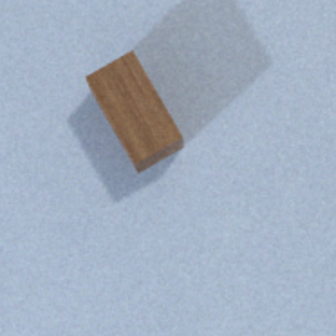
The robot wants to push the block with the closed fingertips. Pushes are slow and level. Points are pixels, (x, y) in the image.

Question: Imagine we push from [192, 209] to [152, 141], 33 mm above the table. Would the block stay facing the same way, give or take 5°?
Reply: Yes.
